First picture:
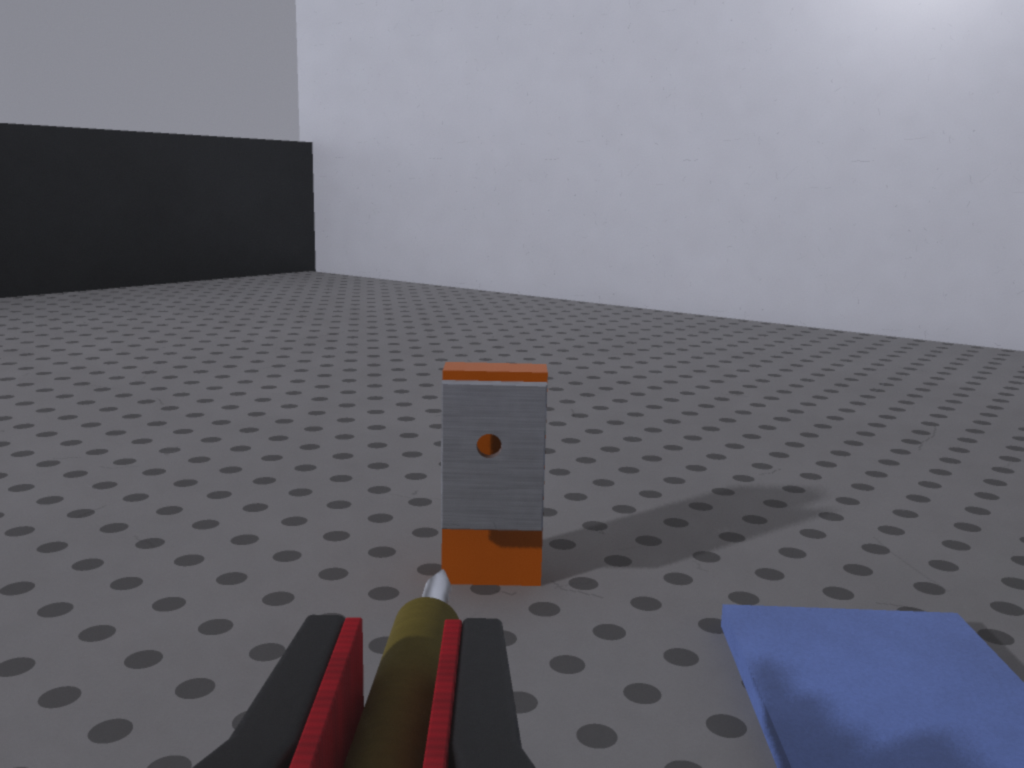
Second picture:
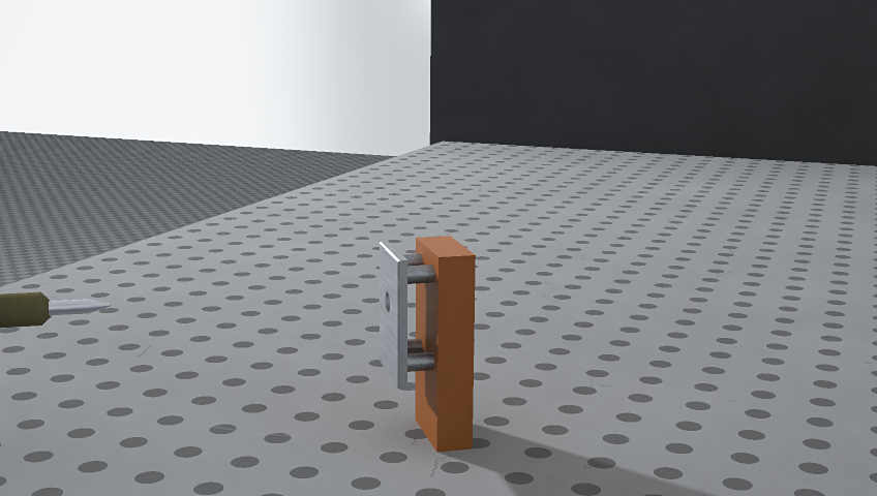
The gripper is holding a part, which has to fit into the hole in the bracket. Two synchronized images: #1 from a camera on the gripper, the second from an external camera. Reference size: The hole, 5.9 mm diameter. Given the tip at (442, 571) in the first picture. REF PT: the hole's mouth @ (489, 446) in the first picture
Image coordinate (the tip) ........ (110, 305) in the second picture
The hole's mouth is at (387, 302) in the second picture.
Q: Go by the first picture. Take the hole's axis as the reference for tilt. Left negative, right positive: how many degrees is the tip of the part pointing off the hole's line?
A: 2°
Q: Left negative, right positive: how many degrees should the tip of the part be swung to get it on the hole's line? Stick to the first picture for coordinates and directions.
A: -2°
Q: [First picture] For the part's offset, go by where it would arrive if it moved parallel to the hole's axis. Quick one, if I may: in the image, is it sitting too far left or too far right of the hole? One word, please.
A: left
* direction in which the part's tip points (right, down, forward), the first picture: [0.04, -0.22, 0.97]
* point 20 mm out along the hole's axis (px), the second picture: (316, 306)
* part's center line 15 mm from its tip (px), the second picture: (52, 308)
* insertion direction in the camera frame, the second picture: [0.97, -0.05, 0.25]
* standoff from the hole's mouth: 75 mm
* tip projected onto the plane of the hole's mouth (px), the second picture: (383, 288)
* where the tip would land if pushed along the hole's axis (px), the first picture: (466, 435)
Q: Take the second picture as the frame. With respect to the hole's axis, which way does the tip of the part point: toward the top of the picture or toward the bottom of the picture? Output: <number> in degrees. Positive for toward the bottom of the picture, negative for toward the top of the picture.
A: 0
